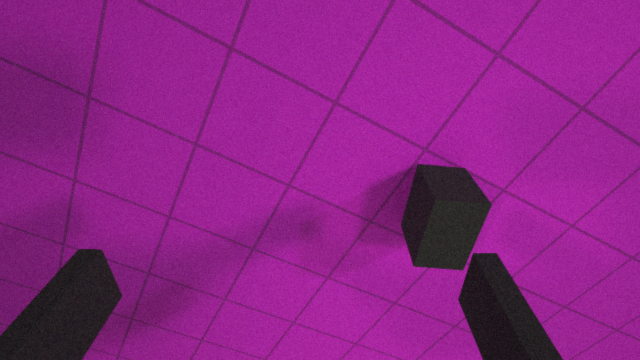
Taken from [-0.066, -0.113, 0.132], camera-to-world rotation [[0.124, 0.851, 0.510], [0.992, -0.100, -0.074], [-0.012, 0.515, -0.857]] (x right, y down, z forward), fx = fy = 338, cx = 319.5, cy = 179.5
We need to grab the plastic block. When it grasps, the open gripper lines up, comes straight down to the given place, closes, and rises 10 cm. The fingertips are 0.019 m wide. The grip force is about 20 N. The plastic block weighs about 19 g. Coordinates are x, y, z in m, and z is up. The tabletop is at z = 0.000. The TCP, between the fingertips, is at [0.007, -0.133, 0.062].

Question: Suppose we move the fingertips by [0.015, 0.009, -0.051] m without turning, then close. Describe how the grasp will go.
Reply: A finger hits the plastic block on the way in.
